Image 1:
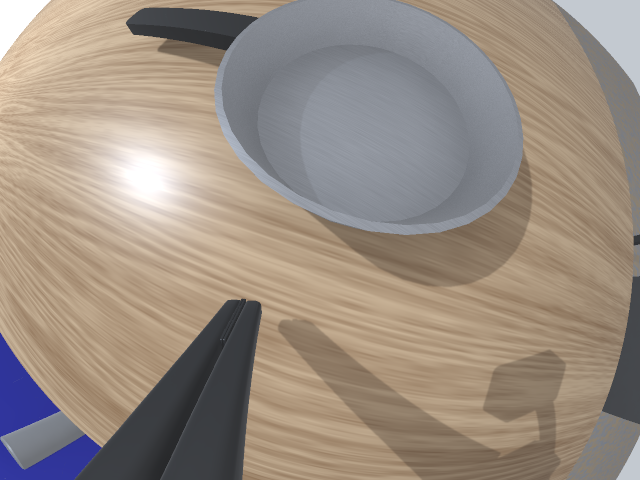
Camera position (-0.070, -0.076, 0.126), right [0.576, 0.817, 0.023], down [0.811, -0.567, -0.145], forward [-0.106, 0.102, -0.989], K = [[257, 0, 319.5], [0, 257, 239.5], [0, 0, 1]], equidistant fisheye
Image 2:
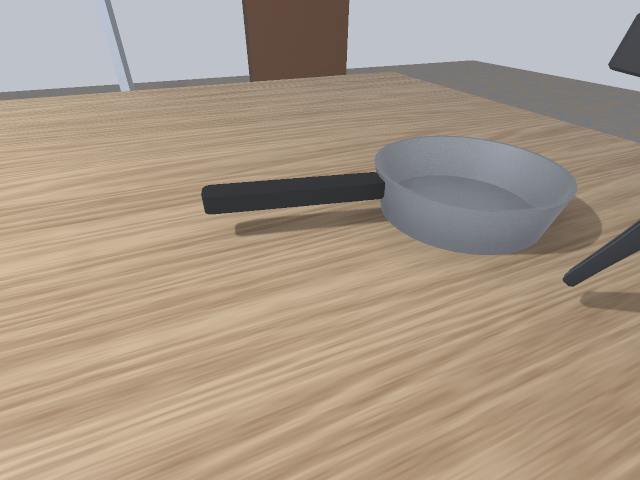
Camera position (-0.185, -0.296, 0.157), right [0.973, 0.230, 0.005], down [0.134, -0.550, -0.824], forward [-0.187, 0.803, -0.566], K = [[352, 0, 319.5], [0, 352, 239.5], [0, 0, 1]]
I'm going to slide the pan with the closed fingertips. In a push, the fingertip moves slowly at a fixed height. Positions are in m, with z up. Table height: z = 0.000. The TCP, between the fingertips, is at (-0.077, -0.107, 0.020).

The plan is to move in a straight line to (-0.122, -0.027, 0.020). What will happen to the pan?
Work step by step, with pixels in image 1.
The push goes from (244, 305) to (336, 125).
In image 1, it goes mostly up.
The center of mass is at (357, 94). Projected to the push's height, it's at (359, 87).
The push's line passes through the center of mass.
Pushing up, through the center of mass, slides it with almost no turn.
Answer: It slides along with almost no turn.
